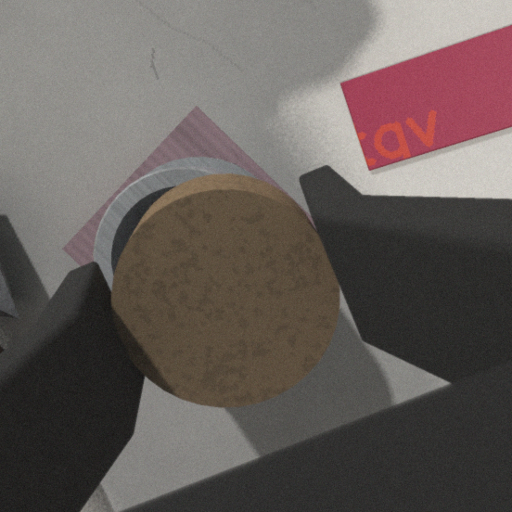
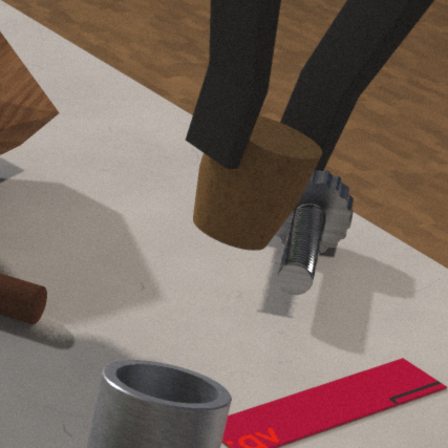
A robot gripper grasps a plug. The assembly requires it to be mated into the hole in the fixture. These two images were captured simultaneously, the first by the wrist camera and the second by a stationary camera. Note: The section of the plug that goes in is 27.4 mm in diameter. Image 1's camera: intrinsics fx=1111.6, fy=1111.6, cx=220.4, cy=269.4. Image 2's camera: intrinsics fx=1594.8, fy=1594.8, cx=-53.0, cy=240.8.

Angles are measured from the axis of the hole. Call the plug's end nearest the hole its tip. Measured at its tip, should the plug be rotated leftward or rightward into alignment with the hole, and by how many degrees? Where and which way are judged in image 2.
Rightward, 8°
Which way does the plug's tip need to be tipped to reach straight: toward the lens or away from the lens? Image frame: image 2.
Toward the lens, by 7°.
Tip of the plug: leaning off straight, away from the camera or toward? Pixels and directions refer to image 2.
Away
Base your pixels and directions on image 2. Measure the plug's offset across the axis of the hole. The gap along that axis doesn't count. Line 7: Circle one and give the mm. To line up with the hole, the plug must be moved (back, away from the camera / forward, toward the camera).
Forward, toward the camera, 10.2 mm
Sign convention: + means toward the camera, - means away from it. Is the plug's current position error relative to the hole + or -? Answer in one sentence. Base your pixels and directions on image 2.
The error is -.
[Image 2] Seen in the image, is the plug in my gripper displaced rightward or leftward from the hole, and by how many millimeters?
Rightward, 7.4 mm
